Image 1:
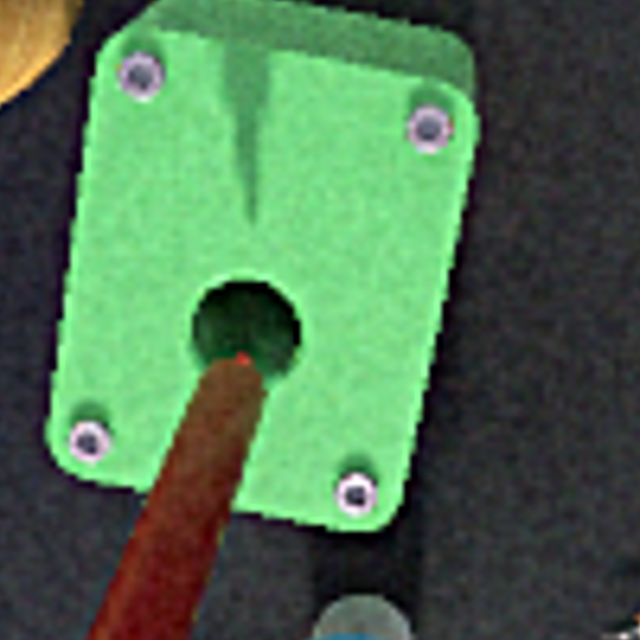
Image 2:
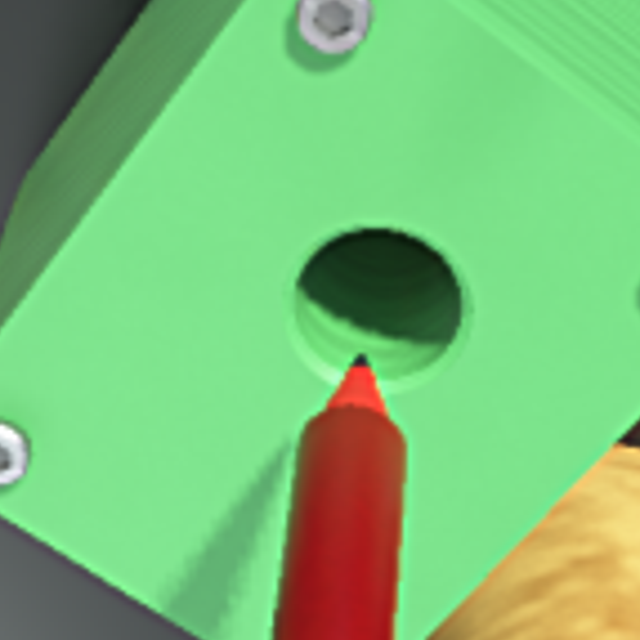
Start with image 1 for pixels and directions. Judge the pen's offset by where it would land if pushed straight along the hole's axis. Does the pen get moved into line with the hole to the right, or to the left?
left
